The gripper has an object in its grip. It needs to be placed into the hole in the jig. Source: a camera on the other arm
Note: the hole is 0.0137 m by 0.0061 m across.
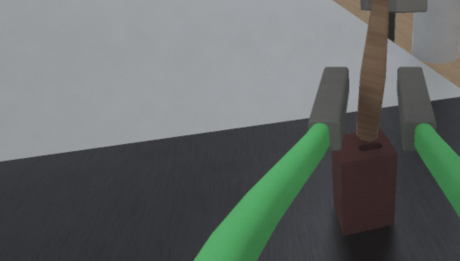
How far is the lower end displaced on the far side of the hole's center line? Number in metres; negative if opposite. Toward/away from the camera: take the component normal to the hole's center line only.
+0.0048
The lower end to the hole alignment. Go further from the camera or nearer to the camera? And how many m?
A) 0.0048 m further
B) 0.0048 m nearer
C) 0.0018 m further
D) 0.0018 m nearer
B
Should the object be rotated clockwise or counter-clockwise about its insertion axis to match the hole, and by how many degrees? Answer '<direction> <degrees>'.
counter-clockwise 31
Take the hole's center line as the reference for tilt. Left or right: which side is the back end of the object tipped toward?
Right
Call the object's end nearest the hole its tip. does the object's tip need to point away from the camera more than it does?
no
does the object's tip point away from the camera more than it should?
yes
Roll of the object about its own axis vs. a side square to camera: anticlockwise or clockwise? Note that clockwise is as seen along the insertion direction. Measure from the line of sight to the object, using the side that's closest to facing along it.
Clockwise
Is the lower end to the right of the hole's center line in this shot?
No
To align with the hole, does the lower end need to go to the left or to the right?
Right
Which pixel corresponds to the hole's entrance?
x=370, y=146
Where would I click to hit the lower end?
x=366, y=138
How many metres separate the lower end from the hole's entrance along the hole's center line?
0.0020 m
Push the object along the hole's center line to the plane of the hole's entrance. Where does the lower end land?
x=366, y=142
